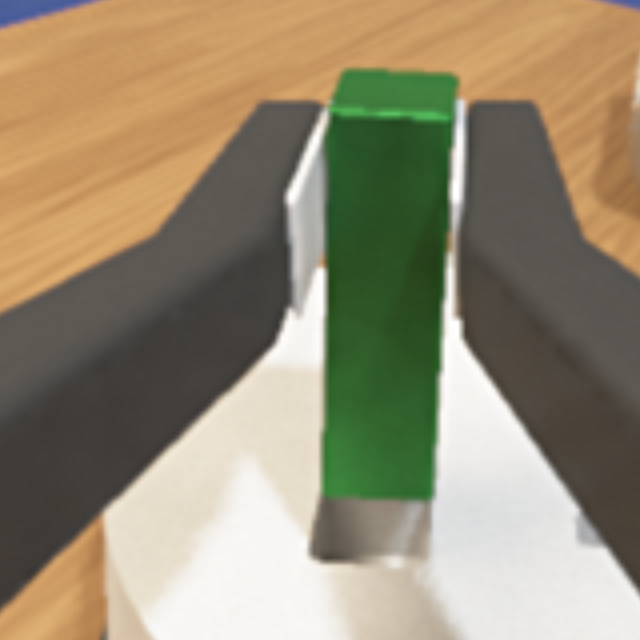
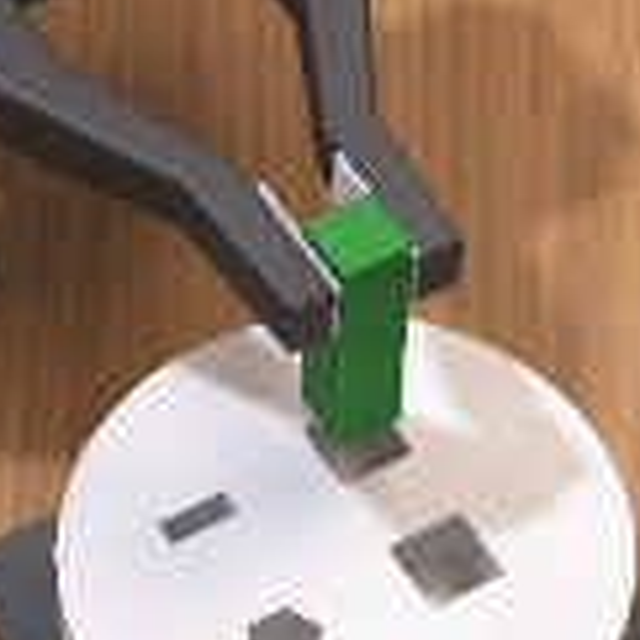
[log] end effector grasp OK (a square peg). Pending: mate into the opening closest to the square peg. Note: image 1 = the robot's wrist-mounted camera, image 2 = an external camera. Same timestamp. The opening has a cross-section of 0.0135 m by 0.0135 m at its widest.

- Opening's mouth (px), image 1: (373, 517)
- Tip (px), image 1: (382, 459)
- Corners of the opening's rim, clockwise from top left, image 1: (323, 472), (434, 478), (428, 569), (304, 562)
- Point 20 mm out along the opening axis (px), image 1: (380, 365)
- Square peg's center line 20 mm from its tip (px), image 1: (388, 301)
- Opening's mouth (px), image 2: (357, 440)
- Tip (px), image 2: (351, 406)
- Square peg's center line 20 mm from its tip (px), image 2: (354, 330)
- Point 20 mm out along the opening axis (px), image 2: (360, 368)
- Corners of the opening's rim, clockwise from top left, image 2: (300, 428), (371, 393), (415, 452), (343, 487)
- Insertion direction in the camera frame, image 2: [-0.07, 0.60, 0.80]
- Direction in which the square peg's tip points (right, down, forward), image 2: [-0.07, 0.61, 0.79]
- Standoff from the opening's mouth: 9 mm
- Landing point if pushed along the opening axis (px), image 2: (350, 437)
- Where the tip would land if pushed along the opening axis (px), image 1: (379, 525)
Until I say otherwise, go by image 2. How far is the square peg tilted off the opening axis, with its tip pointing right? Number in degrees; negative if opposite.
0
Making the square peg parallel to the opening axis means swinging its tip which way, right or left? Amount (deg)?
0°
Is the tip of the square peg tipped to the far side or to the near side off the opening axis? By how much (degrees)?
1° to the near side
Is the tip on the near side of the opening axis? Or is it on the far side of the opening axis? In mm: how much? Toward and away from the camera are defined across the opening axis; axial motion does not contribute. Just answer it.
0 mm
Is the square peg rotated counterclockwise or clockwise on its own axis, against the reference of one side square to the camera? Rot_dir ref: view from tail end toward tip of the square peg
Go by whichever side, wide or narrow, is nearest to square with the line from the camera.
Counterclockwise
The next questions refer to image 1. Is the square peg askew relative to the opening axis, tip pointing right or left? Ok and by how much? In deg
1° right
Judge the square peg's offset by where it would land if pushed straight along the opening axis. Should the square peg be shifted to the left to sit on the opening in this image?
Yes
